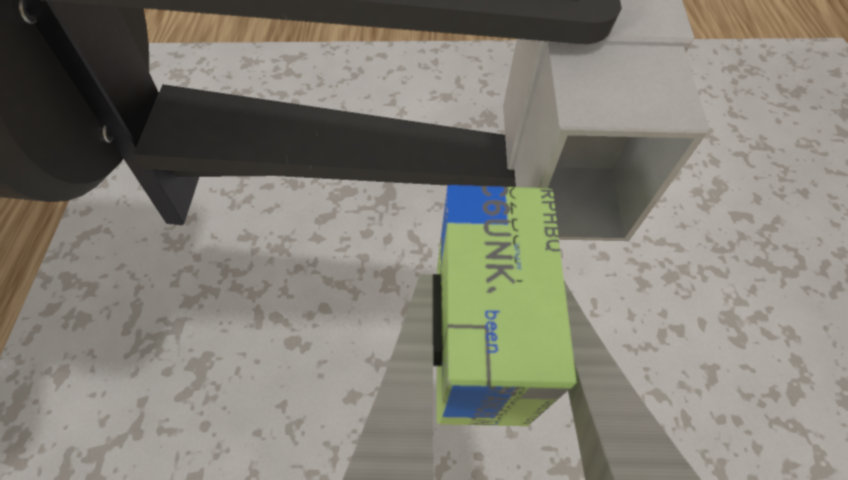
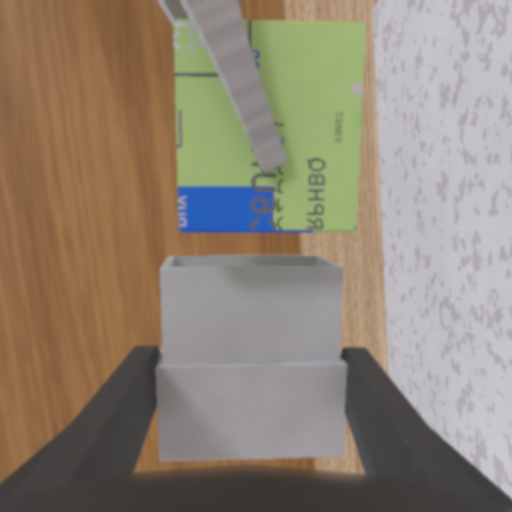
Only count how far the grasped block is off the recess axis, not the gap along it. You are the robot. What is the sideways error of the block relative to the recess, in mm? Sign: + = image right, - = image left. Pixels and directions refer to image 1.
-22.8 mm

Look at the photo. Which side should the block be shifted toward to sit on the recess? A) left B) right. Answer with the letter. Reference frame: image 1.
B
